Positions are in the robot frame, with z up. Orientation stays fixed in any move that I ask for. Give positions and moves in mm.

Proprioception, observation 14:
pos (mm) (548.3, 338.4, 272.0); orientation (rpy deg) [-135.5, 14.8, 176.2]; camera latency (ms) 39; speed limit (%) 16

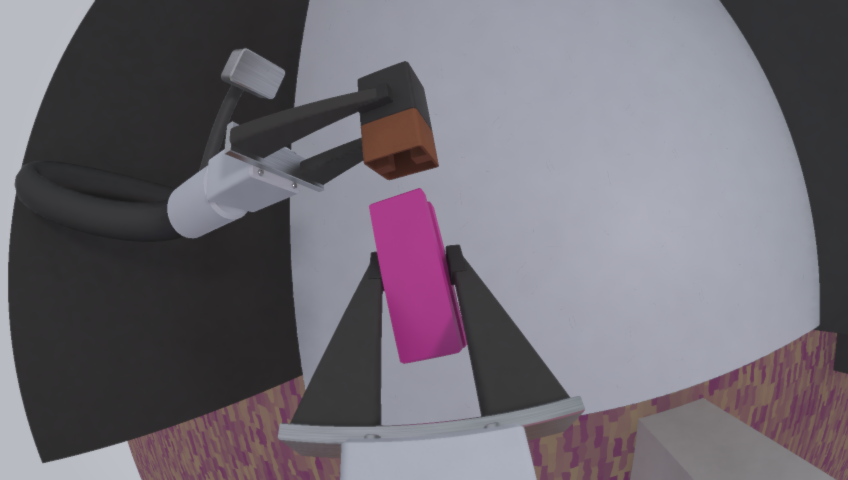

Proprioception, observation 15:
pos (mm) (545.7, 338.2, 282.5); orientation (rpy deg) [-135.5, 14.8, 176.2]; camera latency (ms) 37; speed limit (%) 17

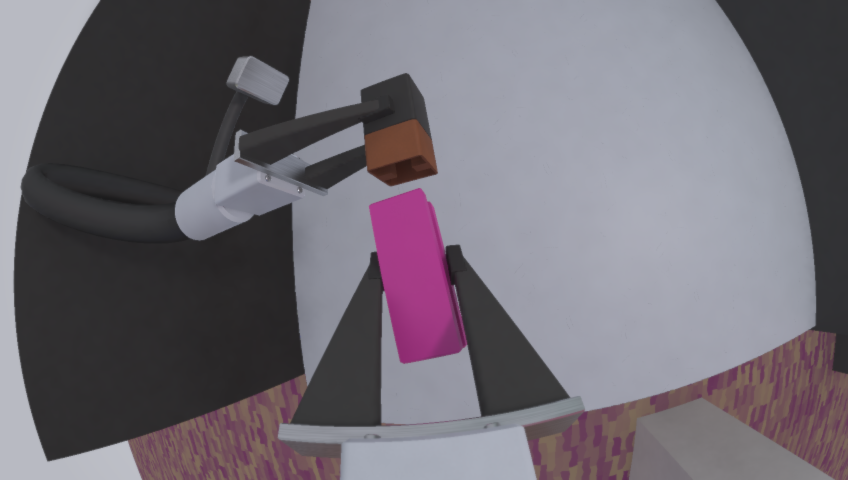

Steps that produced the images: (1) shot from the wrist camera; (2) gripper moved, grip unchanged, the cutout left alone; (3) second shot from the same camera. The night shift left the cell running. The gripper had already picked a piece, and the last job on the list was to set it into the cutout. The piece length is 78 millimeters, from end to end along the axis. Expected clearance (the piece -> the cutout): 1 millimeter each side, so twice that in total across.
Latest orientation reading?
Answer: [-135.5, 14.8, 176.2]

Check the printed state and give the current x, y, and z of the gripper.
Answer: (545.7, 338.2, 282.5)

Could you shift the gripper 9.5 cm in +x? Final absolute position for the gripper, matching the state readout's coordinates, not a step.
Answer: (640.7, 338.2, 282.5)

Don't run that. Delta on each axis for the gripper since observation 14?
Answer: (-2.6, -0.2, 10.5)
